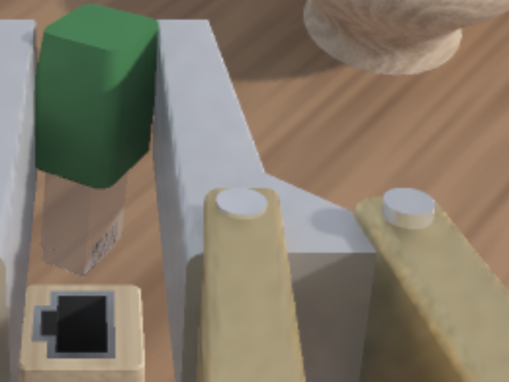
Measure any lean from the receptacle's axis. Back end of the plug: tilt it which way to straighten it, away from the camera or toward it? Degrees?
Toward the camera, 3°
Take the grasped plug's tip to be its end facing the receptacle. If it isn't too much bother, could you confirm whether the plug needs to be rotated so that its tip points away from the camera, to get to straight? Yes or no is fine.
Yes
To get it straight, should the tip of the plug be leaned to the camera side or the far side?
Lean it 3° to the far side.
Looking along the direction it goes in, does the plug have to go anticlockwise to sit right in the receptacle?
Yes
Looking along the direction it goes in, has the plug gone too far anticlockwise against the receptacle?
No
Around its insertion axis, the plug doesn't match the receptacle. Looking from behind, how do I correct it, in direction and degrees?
Counter-clockwise by 27°
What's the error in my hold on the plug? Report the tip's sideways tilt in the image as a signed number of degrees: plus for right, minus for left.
-5°
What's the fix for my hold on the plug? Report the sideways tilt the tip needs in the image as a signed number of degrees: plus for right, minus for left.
5°
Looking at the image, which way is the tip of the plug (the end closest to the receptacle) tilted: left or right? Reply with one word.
left
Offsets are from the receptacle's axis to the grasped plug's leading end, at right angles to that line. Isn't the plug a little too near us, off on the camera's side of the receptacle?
No
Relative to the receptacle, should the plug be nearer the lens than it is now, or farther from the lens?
Nearer
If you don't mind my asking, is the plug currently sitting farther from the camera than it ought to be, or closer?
farther
